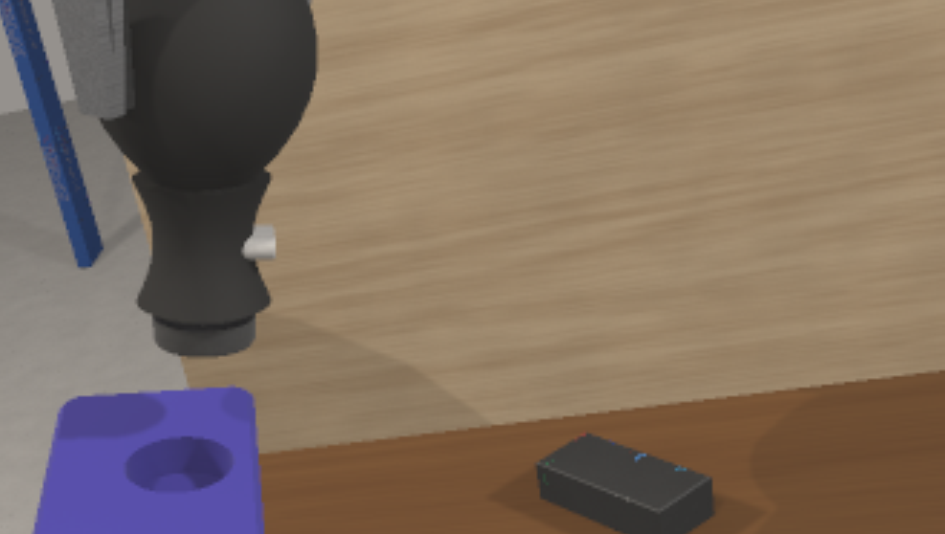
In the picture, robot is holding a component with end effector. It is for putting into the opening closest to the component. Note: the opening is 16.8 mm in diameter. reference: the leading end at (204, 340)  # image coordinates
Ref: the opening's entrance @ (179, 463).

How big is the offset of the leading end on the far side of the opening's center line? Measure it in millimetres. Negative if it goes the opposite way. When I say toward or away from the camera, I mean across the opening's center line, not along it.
10
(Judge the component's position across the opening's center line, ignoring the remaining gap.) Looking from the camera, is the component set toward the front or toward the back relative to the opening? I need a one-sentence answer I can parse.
It is set toward the back.
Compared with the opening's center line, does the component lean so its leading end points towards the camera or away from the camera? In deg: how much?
4.4 degrees towards
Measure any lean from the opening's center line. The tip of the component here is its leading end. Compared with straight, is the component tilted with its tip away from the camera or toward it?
It's tilted with its tip toward the camera.
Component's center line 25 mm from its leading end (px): (202, 180)
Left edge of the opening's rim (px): (124, 468)
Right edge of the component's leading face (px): (253, 338)
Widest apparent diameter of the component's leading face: 97 px
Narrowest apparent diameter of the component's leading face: 34 px
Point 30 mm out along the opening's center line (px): (162, 281)
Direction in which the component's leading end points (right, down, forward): [0.00, 0.92, 0.39]
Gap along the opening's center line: 16 mm
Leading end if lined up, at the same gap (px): (170, 372)
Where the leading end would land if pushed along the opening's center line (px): (211, 428)
